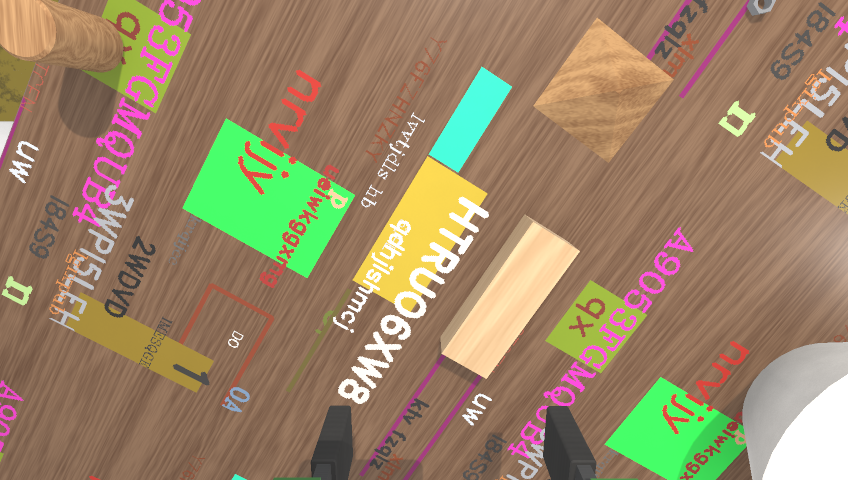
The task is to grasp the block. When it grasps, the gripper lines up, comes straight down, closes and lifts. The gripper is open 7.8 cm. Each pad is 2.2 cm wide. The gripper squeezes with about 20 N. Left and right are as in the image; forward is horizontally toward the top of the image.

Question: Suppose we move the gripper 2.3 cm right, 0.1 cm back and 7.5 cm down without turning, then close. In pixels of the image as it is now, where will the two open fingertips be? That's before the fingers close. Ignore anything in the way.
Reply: [413, 344] and [550, 345]

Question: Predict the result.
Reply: It's held firmly, and lifts cleanly.

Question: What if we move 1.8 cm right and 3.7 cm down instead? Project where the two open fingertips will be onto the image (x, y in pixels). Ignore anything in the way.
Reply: [401, 381] and [561, 381]

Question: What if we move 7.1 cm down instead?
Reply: [372, 347] and [511, 348]

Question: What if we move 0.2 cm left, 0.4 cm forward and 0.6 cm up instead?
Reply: [343, 433] and [543, 433]

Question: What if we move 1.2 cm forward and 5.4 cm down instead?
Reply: [367, 341] and [518, 342]
